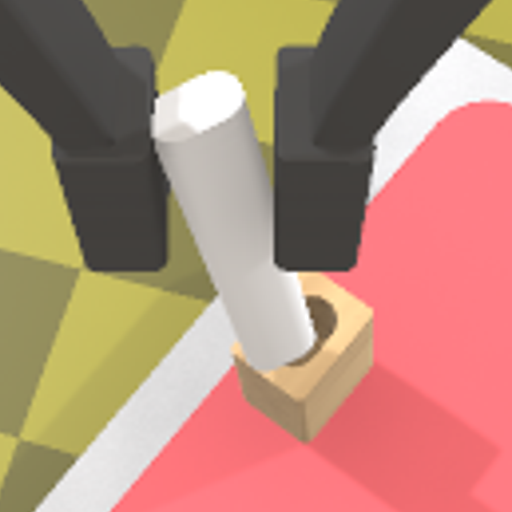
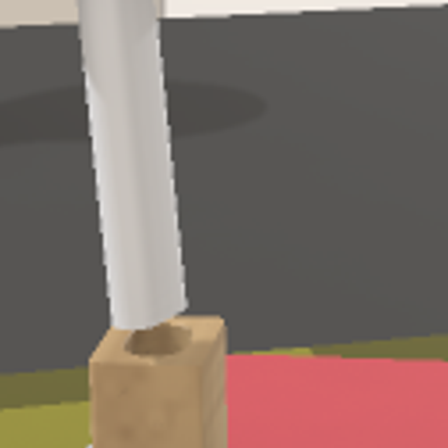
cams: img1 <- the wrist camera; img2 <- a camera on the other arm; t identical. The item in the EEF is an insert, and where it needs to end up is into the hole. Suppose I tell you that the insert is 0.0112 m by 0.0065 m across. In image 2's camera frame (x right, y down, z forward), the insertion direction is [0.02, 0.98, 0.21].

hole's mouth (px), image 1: [302, 330]
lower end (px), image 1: [279, 344]
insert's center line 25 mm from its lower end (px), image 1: [256, 279]
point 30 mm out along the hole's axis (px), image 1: [292, 255]
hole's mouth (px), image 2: [158, 339]
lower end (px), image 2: [149, 315]
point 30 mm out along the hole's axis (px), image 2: [151, 108]
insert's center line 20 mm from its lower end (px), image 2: [133, 159]
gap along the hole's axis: 4.9 mm
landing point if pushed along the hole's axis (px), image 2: [150, 352]
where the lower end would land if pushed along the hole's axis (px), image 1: [281, 355]
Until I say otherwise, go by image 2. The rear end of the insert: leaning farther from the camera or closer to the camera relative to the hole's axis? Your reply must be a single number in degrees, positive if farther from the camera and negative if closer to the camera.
-1
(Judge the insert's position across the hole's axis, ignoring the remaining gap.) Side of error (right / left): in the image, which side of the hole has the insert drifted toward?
Left
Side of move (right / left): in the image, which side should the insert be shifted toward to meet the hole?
Right
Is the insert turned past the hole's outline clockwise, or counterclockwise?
clockwise
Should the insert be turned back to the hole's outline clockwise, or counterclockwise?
counterclockwise
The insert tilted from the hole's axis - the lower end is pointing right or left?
right
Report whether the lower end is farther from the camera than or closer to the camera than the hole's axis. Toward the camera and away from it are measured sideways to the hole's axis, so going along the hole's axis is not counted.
closer
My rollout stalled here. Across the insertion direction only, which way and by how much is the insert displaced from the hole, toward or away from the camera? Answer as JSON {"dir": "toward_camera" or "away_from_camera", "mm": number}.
{"dir": "toward_camera", "mm": 5.0}
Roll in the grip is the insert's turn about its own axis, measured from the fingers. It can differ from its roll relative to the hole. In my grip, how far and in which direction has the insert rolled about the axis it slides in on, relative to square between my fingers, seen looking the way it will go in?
26° counterclockwise
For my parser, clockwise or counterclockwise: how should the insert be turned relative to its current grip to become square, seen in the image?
clockwise
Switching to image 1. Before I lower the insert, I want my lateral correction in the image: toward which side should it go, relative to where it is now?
The right.
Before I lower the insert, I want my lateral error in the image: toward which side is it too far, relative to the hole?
The left.
